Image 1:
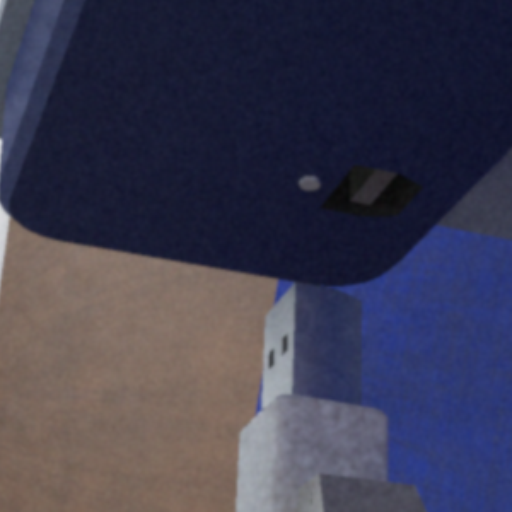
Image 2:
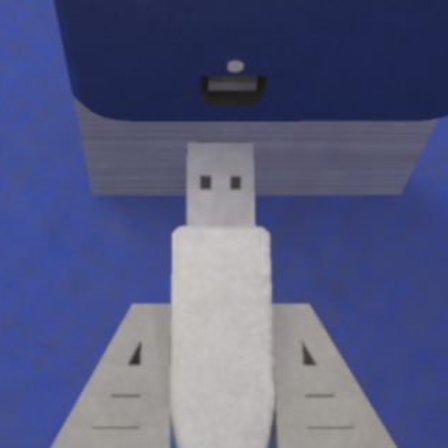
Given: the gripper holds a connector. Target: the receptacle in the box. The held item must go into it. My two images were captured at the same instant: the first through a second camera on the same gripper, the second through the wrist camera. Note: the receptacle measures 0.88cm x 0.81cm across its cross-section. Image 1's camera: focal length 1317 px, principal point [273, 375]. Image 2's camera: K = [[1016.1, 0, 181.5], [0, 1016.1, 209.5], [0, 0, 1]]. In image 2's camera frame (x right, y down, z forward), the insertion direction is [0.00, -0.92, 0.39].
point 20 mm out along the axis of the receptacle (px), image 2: [236, 230]
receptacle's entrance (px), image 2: [232, 91]
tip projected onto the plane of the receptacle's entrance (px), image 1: [313, 194]
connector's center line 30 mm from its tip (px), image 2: [220, 391]
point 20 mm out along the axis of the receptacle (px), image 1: [380, 379]
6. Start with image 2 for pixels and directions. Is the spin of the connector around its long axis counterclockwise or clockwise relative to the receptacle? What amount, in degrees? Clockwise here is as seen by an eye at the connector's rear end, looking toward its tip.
0°
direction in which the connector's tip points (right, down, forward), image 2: [0.01, -0.91, 0.42]
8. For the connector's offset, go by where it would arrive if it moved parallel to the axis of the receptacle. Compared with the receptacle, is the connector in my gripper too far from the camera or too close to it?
It's too close to the camera.
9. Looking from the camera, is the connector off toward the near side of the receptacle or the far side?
Near side
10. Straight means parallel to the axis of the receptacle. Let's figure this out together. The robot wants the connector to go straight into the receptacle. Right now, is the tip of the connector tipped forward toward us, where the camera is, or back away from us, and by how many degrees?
Back away from us, 2 degrees.
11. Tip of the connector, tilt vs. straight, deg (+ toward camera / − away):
-2°
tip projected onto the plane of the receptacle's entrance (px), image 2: [217, 70]
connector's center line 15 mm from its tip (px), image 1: [312, 451]
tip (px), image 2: [219, 154]
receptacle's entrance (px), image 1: [373, 194]
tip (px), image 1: [315, 304]
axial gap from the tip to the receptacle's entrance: 12.1 mm
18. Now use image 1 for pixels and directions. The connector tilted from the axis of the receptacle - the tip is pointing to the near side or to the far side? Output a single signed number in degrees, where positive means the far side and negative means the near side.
0
